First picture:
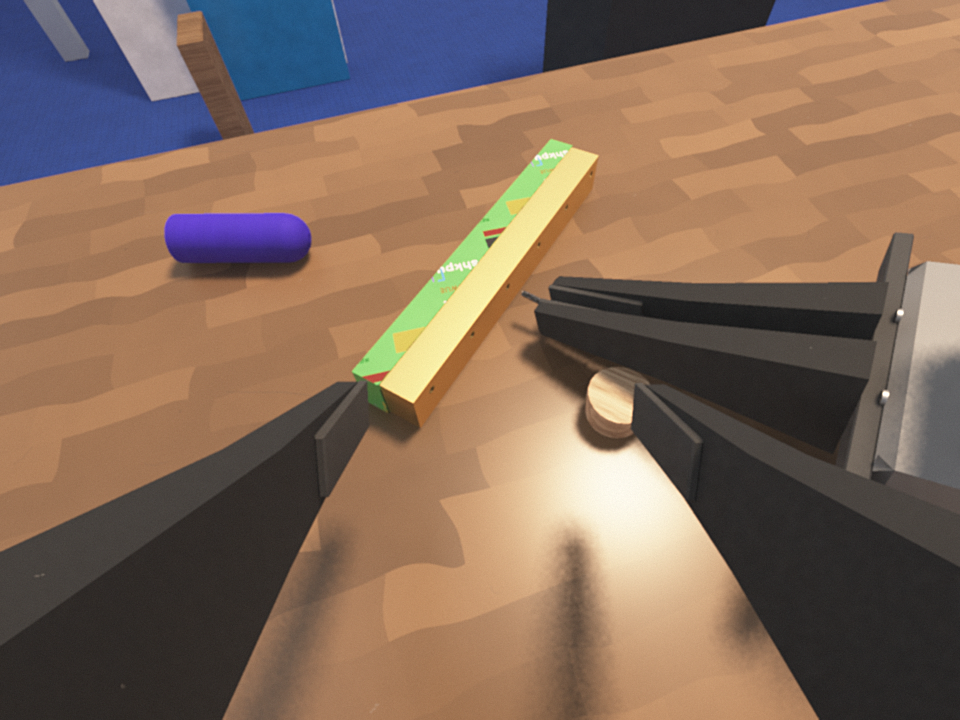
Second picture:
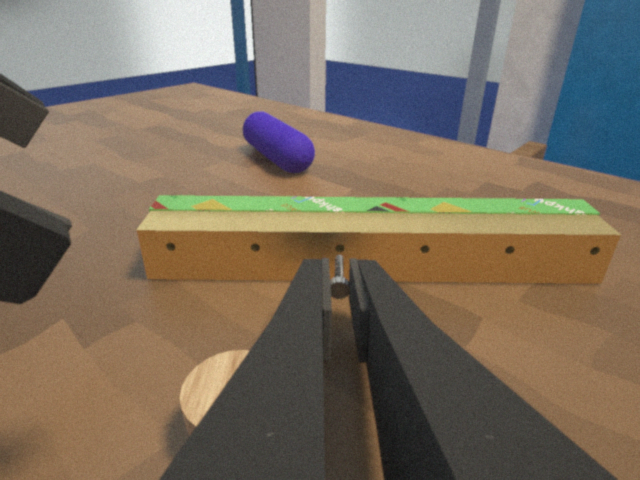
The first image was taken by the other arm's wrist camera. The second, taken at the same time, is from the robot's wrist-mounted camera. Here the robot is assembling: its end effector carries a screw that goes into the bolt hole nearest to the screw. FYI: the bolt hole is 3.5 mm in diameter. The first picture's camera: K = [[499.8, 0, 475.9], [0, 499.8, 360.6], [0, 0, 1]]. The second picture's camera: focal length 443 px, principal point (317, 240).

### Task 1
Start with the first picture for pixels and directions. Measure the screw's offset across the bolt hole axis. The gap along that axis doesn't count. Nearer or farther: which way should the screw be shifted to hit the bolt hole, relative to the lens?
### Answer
Farther

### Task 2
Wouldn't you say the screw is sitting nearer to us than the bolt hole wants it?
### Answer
Yes

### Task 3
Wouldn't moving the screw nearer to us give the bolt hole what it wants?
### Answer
No
